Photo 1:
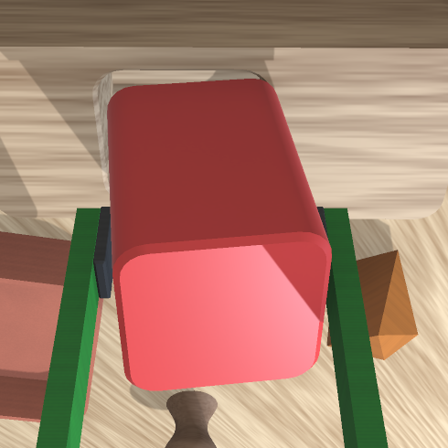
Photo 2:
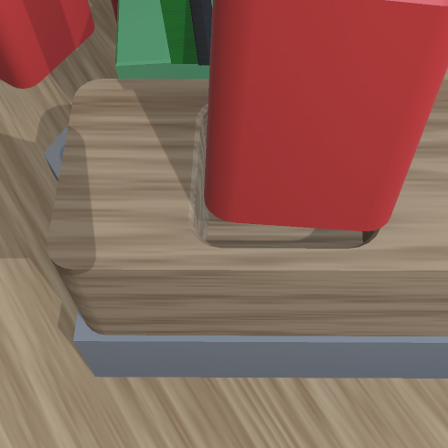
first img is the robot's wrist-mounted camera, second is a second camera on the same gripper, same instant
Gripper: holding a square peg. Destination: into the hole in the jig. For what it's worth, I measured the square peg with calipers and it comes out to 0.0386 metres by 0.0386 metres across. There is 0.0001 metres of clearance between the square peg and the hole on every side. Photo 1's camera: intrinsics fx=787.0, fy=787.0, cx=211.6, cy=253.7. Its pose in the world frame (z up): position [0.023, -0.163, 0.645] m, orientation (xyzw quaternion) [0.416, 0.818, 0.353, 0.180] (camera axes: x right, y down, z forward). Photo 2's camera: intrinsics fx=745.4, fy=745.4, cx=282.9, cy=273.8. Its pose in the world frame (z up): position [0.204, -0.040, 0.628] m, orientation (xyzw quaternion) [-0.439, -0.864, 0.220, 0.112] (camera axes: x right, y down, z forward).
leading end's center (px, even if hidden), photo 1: [193, 152]
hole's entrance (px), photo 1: [183, 141]
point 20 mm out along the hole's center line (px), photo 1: [181, 198]
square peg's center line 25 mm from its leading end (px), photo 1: [205, 218]
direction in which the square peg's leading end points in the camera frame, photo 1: [-0.12, -0.66, 0.74]
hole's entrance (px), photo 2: [285, 168]
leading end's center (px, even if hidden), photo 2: [297, 159]
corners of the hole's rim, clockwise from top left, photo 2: [201, 100], [369, 100], [378, 244], [191, 243]
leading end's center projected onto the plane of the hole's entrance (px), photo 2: [296, 169]
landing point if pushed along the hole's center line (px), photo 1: [194, 142]
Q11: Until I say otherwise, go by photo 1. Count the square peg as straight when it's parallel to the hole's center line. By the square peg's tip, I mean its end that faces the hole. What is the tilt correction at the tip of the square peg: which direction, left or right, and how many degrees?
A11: Right, 6.5°
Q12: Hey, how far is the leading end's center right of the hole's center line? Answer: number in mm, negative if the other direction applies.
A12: 2.6
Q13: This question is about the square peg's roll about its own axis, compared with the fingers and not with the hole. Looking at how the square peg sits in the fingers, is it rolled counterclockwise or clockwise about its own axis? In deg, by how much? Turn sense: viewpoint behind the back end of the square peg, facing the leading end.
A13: 0.3° counterclockwise
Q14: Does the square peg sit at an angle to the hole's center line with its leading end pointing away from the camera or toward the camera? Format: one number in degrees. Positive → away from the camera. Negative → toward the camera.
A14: 5.6
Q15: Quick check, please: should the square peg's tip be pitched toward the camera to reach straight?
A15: Yes
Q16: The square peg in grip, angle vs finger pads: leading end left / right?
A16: left
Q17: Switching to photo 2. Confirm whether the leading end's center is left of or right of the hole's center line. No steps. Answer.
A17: right
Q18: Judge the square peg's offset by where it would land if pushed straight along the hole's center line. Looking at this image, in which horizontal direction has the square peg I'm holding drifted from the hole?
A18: To the right.
